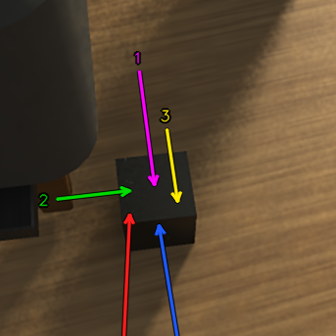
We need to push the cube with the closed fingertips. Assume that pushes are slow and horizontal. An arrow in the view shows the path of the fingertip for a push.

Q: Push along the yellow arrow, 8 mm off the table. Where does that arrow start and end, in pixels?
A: From (167, 129) to (177, 201)

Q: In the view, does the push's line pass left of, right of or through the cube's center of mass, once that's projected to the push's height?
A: Right of it

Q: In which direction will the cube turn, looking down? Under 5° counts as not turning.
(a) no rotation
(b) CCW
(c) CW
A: c
